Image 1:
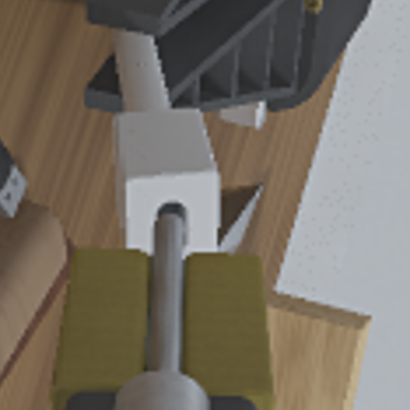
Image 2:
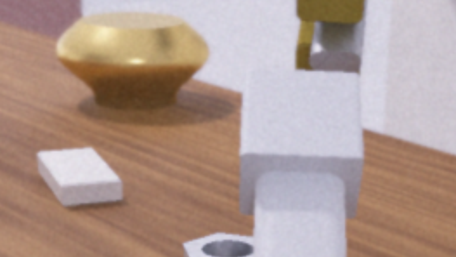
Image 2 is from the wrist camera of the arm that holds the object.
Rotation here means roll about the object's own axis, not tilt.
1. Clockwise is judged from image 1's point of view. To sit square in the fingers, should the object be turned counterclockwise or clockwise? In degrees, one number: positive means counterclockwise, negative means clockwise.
-3
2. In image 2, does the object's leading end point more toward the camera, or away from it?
Away
